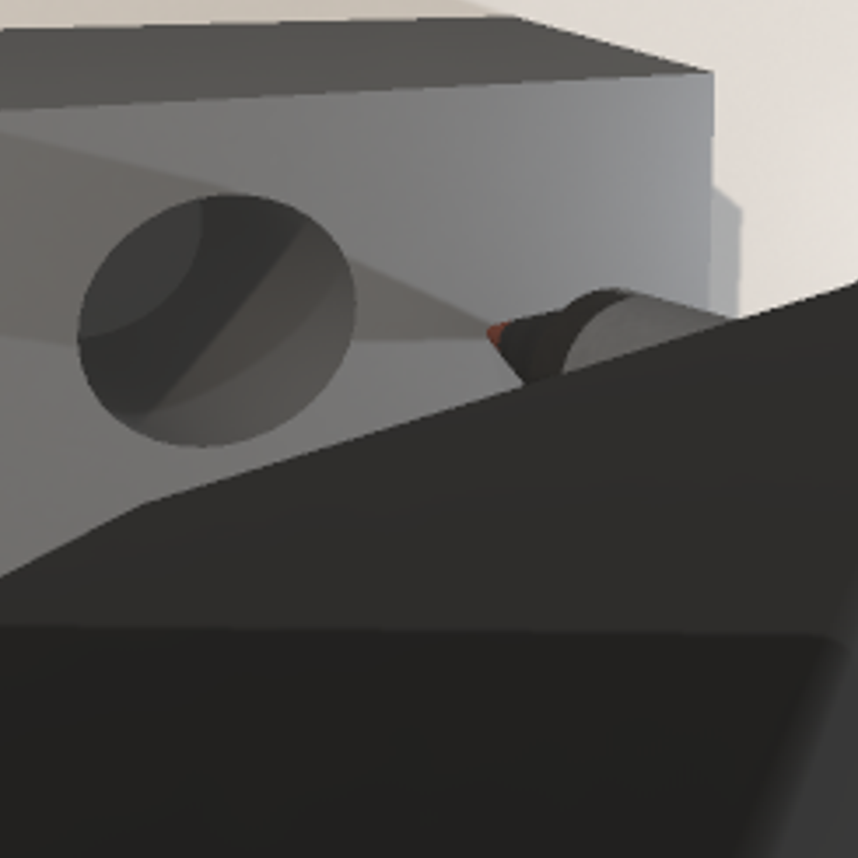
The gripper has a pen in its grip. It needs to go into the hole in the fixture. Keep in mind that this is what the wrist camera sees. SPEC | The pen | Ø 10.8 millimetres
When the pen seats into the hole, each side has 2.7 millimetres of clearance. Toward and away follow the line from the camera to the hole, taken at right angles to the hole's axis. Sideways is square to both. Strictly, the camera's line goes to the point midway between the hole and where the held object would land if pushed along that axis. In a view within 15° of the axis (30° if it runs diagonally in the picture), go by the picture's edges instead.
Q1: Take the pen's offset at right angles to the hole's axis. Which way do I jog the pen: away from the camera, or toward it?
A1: toward
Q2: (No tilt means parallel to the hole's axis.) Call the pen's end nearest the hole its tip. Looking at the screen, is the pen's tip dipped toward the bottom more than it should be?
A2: Yes
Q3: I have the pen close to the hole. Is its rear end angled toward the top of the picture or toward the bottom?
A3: Top
